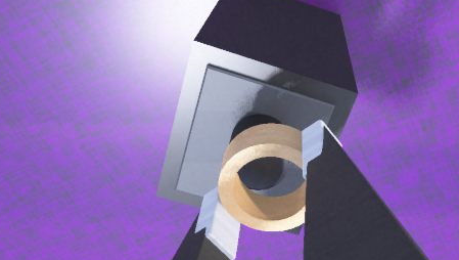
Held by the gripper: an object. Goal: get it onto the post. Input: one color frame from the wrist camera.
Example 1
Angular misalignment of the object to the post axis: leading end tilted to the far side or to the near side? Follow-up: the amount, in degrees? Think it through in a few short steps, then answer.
If it were straight, the object would be seen about 31° from end-on
It's seen about 32° from end-on
Its tail end leans 32 - 31 = 1° to the far side, so its leading end points to the near side
Final answer: 1° to the near side
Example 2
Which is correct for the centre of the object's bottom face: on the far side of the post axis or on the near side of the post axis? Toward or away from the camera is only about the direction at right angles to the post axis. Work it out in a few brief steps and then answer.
Leading end at (272, 167), post at (256, 166)
Gap along the axis ≈ 6.7 mm
Pushed straight on, it lands at (273, 157)
Its miss has a component of 10.9 px to the near side
Scale that way ≈ 2.38 px/mm
Offset = 10.9 / 2.38 = 4.6 mm
Final answer: Near side
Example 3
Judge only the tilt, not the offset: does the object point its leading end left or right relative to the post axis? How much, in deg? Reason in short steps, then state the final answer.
Leading end at (272, 167)
10 mm back along its center line: (271, 183)
If it were straight, that would be at (271, 182)
The difference has a component of 0.6 px right
At about 2.99 px/mm, that's 0.6 / 2.99 = 0.2 mm
Its tail end leans asin(0.2 / 10) = 1° that way, so its leading end points left
Final answer: 1° left
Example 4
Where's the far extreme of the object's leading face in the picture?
(267, 206)
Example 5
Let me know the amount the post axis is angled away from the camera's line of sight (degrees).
31
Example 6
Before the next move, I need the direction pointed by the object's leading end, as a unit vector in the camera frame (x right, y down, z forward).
[0.00, -0.51, 0.86]
